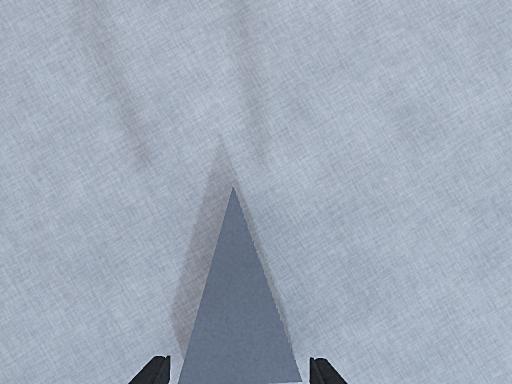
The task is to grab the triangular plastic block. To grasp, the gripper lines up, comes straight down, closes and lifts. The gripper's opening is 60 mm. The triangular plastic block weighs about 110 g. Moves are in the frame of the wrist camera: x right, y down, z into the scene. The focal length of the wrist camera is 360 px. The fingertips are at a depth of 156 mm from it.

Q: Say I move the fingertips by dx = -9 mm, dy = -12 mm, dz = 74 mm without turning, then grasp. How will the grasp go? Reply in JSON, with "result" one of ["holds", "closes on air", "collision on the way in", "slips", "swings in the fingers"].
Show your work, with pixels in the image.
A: Open fingertips: (184, 291) and (278, 293)
Their height above the table: 6 mm
Way in: clear.
The fingers overlap it by 23 mm from their tips.
Width at the pads: 44 mm
Once gripped, the pads press on it about 20° from head-on.
Weight: about 110 g
Center of mass: (237, 310), 8 mm horizontally from the middle of where it's gripped
The pads can hold that.
Answer: {"result": "holds"}

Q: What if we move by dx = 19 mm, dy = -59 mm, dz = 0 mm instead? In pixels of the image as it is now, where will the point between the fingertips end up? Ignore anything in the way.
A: (283, 232)

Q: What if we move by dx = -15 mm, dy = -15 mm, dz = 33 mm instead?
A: (215, 307)

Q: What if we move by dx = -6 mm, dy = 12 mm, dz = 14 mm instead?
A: (228, 379)
